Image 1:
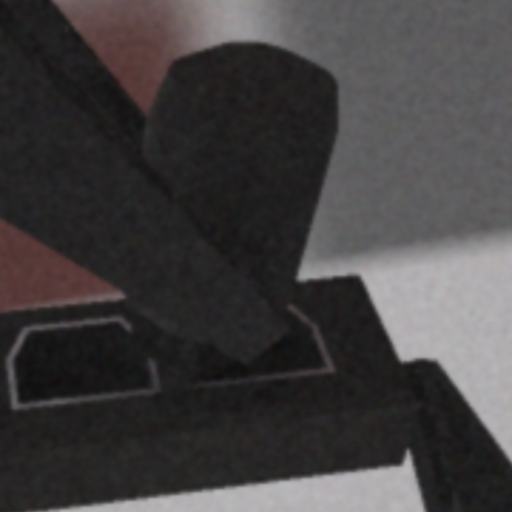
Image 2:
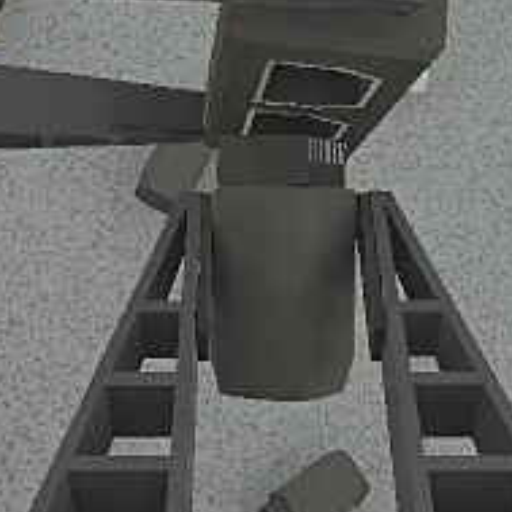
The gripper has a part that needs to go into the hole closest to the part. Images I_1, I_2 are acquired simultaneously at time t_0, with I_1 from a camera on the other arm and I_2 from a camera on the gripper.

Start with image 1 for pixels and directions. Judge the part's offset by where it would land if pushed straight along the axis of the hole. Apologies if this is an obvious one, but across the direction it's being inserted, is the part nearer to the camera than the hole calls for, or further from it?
nearer
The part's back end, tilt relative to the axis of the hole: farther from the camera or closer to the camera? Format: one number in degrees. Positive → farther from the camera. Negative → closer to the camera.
7
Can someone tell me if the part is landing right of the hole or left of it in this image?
It's landing left of it.
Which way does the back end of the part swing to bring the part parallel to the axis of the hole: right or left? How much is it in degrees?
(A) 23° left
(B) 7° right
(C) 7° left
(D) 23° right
C
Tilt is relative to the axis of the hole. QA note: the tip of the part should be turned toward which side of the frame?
Right
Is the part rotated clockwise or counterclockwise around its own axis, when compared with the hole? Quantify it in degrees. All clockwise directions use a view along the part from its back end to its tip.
36° counterclockwise
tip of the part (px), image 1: (197, 336)
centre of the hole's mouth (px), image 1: (250, 341)
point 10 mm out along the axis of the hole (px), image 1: (256, 292)
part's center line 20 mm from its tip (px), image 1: (222, 223)
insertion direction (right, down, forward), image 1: [-0.01, 0.70, 0.71]
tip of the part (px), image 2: (287, 139)
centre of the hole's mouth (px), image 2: (293, 129)
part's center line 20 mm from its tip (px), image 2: (285, 259)
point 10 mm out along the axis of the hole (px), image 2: (288, 185)
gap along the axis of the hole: 4 mm
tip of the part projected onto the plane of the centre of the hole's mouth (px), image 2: (289, 116)
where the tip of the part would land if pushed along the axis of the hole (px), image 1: (196, 355)
